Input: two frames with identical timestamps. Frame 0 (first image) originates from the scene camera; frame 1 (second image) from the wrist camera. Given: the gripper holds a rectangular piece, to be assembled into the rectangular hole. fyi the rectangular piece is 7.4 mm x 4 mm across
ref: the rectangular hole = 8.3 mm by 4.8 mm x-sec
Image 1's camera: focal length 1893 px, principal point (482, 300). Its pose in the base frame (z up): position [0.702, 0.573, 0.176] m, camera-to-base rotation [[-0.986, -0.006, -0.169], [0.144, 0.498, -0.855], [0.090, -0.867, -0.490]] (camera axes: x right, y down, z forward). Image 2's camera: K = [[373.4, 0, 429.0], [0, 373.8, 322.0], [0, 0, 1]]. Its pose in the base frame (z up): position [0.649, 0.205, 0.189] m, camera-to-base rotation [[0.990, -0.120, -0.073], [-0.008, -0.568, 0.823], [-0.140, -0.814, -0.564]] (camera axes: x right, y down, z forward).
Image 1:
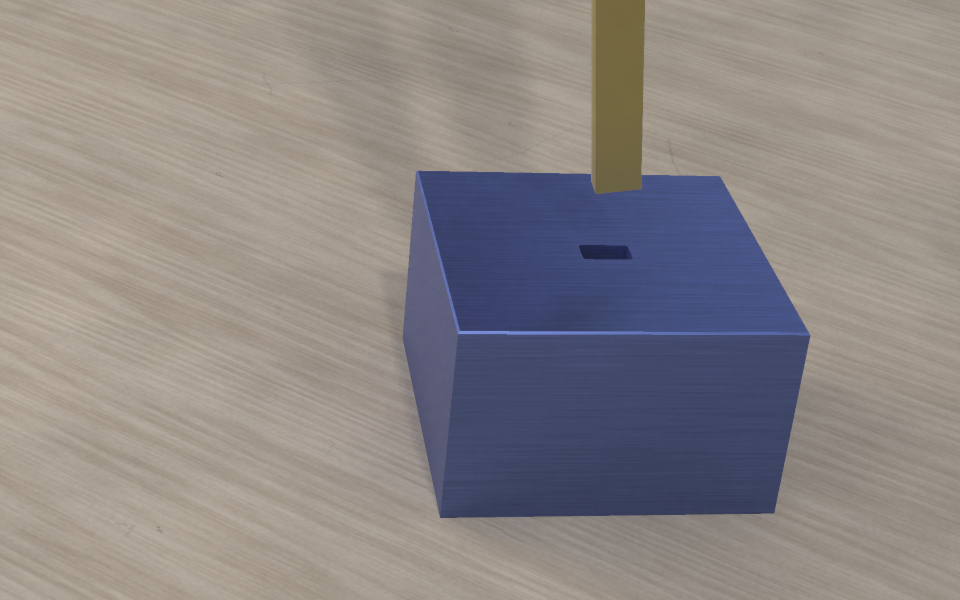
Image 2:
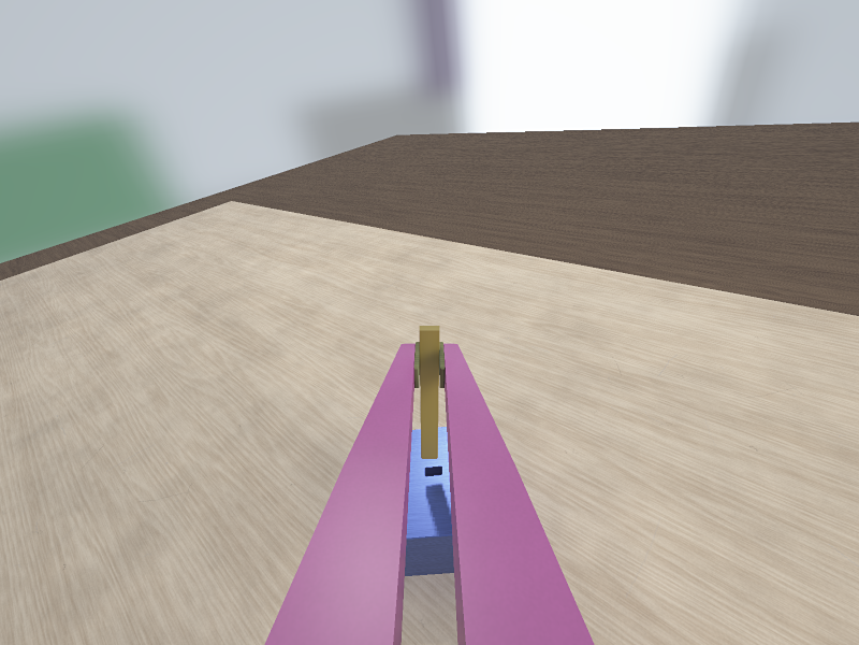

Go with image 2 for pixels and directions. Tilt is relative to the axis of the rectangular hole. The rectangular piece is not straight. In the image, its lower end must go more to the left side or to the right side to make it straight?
right
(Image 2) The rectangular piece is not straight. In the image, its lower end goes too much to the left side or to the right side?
left
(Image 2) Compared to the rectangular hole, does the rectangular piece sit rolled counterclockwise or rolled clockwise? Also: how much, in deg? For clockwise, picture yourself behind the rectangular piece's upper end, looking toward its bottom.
0°
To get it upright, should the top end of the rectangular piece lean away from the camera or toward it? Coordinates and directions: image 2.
toward
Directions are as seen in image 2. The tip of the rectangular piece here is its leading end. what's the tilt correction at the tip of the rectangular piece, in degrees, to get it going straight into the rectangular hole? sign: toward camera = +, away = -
-5°
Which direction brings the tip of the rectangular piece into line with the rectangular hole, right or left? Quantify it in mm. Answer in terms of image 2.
0 mm
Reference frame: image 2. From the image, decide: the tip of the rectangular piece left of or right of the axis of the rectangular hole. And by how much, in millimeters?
0 mm
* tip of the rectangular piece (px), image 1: (616, 184)
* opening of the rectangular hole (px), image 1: (605, 252)
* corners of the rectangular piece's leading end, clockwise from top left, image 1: (590, 180), (636, 175), (641, 189), (595, 194)
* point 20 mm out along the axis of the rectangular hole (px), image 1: (621, 140)
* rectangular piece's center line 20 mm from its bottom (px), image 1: (617, 76)
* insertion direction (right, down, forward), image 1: [-0.09, 0.87, 0.49]
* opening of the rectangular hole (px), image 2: (433, 471)
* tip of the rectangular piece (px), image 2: (429, 455)
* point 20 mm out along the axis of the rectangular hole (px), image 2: (427, 444)
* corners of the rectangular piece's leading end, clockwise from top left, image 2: (421, 451), (437, 451), (437, 458), (421, 458)
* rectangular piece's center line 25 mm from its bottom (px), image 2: (429, 412)
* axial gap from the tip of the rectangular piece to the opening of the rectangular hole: 12 mm
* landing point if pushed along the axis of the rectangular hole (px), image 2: (433, 471)
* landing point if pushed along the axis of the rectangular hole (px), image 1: (606, 252)
